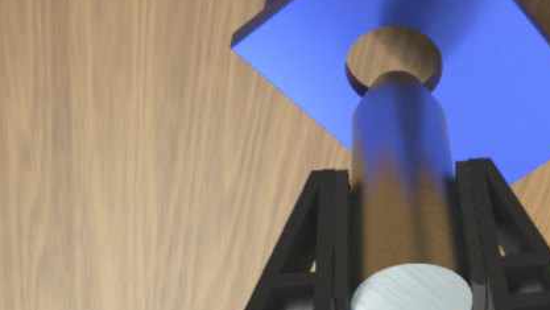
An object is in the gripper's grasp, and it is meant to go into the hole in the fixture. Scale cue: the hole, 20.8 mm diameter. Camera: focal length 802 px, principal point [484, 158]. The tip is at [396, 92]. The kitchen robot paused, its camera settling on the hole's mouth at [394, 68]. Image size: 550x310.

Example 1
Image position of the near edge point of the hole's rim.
[391, 25]

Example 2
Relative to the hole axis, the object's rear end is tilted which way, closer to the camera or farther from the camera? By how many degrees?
0 degrees

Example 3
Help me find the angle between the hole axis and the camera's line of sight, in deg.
33 degrees

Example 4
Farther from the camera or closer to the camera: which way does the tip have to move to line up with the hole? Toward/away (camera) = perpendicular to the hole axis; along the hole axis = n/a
closer

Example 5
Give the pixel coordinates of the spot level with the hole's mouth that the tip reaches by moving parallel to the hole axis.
[396, 85]

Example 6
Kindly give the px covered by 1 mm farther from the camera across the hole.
4.0

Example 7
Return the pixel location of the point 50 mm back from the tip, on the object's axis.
[409, 264]
